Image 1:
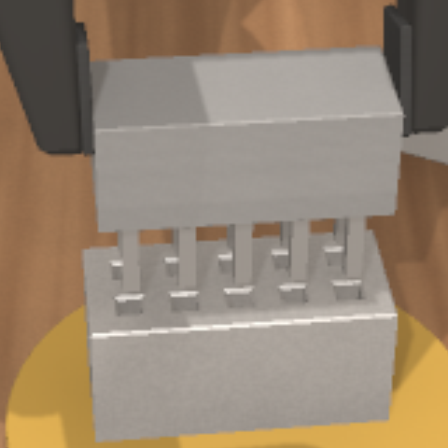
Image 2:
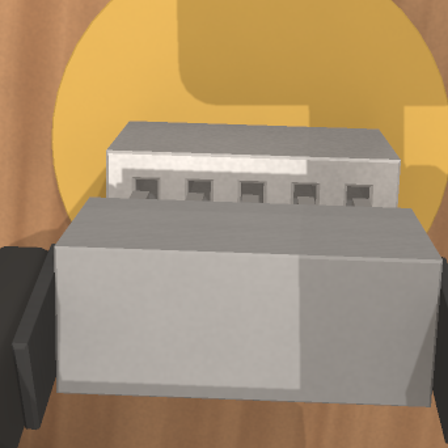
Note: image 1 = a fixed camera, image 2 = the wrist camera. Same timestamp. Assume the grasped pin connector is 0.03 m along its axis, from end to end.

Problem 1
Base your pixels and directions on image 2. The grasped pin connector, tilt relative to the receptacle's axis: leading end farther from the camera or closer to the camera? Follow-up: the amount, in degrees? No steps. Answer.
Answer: 0°

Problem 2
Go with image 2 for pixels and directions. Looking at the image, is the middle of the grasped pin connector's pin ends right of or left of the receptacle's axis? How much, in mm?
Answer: 0 mm

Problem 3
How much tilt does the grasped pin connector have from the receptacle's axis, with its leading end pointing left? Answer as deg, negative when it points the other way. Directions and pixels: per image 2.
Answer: 0
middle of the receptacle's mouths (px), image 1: (236, 280)
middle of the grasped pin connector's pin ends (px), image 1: (238, 261)
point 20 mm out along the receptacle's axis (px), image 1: (238, 169)
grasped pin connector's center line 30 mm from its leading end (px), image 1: (242, 88)
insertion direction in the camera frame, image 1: [0.00, 0.77, 0.64]
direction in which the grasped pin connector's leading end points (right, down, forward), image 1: [0.00, 0.77, 0.64]
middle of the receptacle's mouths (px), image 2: (251, 220)
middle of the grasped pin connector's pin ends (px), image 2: (249, 228)
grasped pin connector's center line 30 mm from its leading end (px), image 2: (245, 327)
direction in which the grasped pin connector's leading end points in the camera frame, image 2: [0.02, -0.17, 0.98]
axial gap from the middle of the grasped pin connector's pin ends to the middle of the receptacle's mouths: 3 mm
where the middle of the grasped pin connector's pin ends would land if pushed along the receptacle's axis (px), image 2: (249, 220)
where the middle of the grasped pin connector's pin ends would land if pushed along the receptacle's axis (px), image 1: (238, 279)
